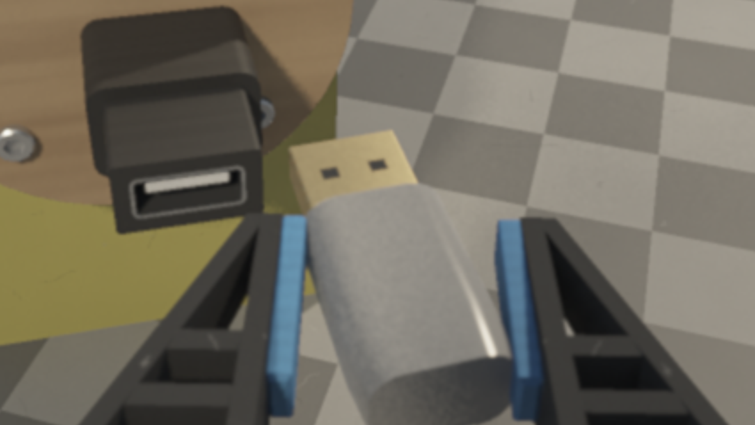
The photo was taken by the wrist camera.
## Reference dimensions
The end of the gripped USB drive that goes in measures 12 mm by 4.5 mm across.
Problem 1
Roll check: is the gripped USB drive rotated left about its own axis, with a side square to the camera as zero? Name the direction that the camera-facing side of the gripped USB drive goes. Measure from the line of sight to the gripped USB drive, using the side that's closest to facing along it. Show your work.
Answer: Across its tip, its midline runs from [288, 161] to [391, 144]
Square to the camera, that would run from [291, 173] to [389, 132]
So it's rolled about 17° right
Answer: no
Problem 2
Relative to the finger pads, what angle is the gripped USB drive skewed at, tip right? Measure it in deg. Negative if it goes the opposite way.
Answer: -17
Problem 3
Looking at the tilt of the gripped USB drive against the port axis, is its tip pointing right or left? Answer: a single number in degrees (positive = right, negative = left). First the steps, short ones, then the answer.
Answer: Tip at [340, 153]
30 mm back along its center line: [424, 354]
If it were straight, that would be at [414, 355]
The difference has a component of 9.8 px right
At about 10.95 px/mm, that's 9.8 / 10.95 = 0.9 mm
Its back end leans asin(0.9 / 30) = 2° that way, so its tip points left
Answer: -2
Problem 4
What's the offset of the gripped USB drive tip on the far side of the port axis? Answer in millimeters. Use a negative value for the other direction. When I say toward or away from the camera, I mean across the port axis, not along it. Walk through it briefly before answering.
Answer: Tip at [340, 153], port at [188, 192]
Gap along the axis ≈ 5.8 mm
Pushed straight in, it lands at [329, 122]
Its miss has a component of 29.8 px closer to the camera
Scale that way ≈ 6.6 px/mm
Offset = 29.8 / 6.6 = 4.5 mm
Answer: -4.5
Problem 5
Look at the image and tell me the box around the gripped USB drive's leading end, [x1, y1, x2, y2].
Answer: [287, 128, 392, 177]
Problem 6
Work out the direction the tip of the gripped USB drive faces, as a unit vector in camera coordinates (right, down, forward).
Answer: [-0.27, -0.55, 0.79]
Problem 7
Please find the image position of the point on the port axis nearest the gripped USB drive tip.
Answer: [194, 224]
